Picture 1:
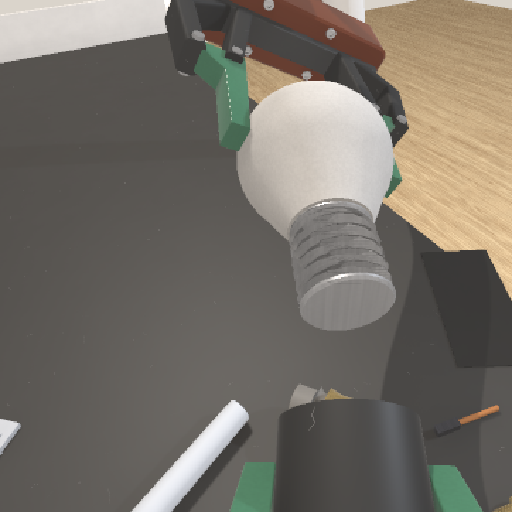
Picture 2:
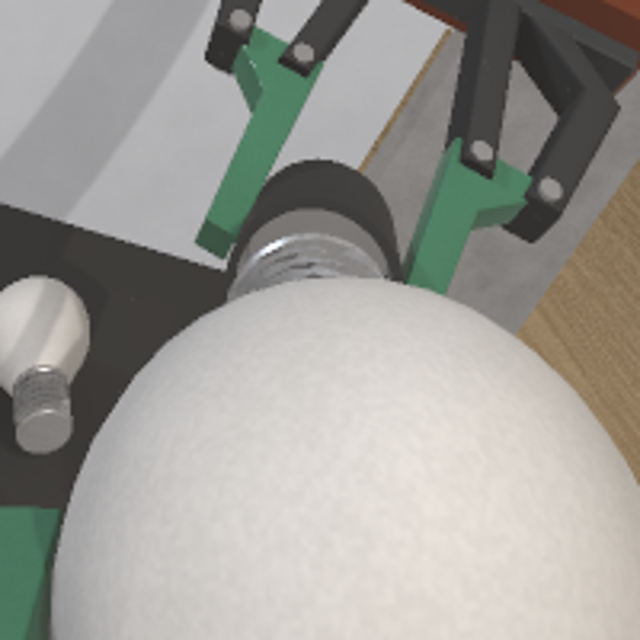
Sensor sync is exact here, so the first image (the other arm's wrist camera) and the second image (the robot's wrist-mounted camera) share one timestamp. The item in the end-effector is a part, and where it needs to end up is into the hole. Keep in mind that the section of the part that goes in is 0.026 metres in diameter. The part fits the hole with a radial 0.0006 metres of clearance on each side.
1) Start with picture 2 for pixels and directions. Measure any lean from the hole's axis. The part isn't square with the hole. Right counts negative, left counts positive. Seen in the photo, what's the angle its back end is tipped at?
-7°
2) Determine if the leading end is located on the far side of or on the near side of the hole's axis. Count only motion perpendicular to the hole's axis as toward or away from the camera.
near side
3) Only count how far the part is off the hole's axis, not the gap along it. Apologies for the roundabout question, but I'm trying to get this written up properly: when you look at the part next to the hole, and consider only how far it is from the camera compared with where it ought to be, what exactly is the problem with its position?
It's too close to the camera
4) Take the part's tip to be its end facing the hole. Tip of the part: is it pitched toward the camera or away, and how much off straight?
Toward, 6°
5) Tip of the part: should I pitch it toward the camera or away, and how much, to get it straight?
Away, 6°
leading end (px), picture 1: (348, 306)
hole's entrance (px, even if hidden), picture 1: (348, 422)
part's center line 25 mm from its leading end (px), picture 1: (331, 231)
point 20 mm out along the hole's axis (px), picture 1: (343, 334)
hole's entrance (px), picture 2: (313, 290)
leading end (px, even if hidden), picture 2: (311, 315)
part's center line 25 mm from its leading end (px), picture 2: (325, 405)
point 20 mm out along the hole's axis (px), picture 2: (309, 329)
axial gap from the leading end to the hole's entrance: 25.7 mm
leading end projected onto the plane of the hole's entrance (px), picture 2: (317, 266)
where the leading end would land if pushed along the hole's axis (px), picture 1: (355, 417)
